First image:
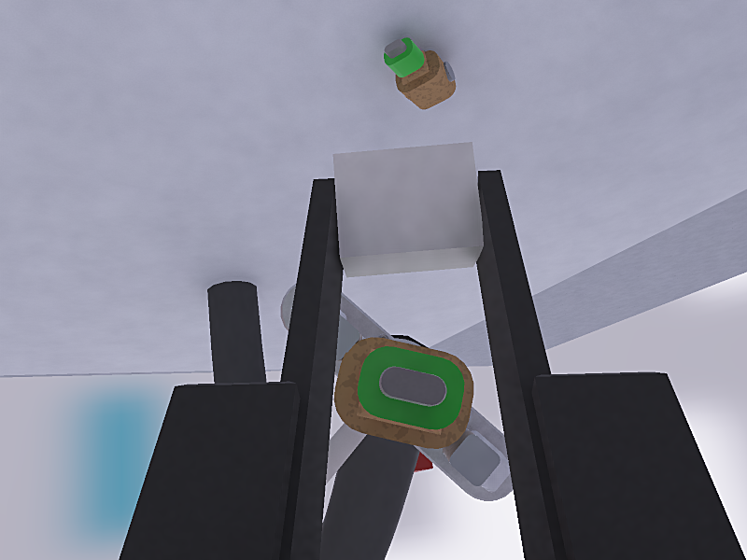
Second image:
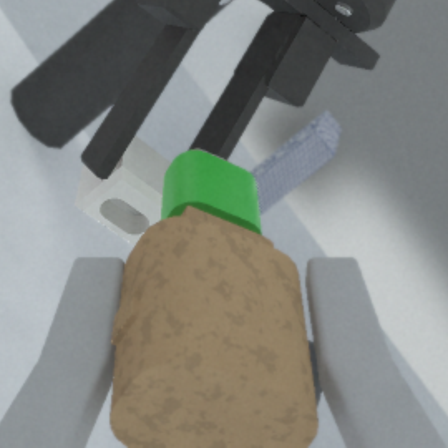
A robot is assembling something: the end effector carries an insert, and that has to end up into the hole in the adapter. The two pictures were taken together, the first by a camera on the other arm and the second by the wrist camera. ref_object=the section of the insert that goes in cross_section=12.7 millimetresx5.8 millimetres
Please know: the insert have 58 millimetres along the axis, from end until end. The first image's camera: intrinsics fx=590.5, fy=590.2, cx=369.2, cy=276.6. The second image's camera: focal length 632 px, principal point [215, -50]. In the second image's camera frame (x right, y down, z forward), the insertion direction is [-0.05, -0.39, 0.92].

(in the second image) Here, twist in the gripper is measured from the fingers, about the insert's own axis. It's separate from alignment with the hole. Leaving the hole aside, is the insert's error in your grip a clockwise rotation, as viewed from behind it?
Yes

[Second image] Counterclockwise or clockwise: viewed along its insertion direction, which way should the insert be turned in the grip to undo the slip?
It should be turned counterclockwise in the grip.

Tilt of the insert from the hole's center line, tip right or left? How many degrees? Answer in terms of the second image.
right, 2°

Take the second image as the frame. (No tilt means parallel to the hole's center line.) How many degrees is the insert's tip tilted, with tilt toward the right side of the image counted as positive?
2°

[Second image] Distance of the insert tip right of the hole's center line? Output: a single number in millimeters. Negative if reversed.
20.3

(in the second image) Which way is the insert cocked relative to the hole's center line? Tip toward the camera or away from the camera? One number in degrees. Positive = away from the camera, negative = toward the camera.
1

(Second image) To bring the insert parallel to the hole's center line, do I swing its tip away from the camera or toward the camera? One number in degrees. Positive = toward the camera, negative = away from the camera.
1

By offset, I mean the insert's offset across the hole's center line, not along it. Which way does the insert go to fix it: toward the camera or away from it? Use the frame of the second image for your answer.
Away from the camera, 22.5 mm.

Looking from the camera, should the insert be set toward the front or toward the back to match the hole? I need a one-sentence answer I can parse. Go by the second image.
It should be set toward the back.

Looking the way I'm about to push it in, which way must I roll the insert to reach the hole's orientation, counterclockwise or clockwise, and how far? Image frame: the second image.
Clockwise, 17°.
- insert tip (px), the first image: [413, 385]
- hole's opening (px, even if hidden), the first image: [400, 221]
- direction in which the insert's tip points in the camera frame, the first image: [0.00, -0.23, -0.97]
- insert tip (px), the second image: [209, 163]
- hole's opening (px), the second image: [124, 216]
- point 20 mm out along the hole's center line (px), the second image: [117, 285]
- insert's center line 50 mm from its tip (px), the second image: [213, 373]
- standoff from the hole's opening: 5.5 mm
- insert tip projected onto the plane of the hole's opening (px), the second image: [208, 147]
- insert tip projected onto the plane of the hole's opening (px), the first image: [414, 384]

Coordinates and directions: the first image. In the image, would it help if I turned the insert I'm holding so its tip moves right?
No

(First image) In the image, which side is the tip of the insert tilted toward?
Right
